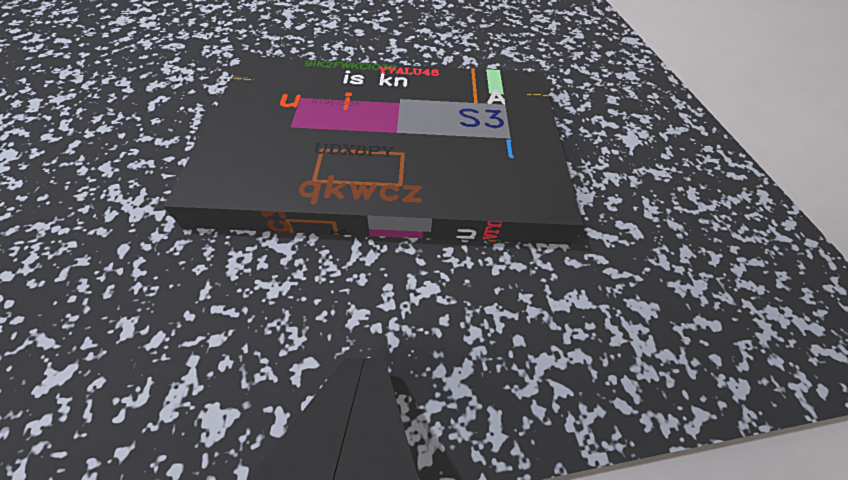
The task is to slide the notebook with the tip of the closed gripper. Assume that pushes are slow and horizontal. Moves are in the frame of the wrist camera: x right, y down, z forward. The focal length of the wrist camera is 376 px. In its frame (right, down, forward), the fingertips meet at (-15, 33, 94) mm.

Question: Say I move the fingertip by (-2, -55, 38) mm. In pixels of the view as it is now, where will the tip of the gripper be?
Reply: (377, 177)

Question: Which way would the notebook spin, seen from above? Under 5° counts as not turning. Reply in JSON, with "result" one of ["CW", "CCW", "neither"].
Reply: {"result": "neither"}

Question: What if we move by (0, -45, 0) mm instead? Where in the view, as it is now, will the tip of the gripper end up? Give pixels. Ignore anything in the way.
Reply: (365, 195)

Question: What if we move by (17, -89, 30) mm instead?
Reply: (431, 72)

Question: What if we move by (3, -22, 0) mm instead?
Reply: (378, 283)
